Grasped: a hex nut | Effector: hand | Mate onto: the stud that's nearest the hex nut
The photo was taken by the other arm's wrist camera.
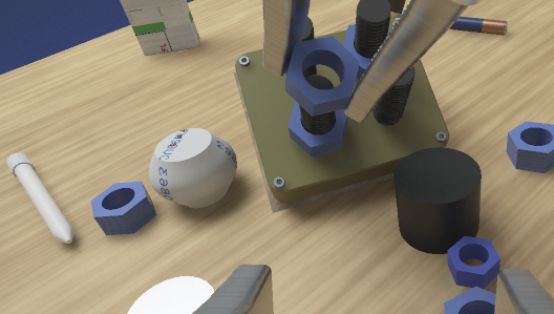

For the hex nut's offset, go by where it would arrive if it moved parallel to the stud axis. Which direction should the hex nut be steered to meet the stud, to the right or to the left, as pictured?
It should be steered to the left.

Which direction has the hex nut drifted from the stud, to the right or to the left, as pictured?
It has drifted to the right.

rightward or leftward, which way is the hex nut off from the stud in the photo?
rightward

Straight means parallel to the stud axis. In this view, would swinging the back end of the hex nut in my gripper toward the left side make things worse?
No

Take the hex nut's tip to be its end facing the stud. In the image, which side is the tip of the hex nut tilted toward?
Left

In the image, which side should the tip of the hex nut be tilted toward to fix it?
Right

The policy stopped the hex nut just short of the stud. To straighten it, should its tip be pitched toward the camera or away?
Its tip should be pitched toward the camera.

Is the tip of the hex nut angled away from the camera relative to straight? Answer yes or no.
yes

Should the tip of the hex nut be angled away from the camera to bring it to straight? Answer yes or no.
no
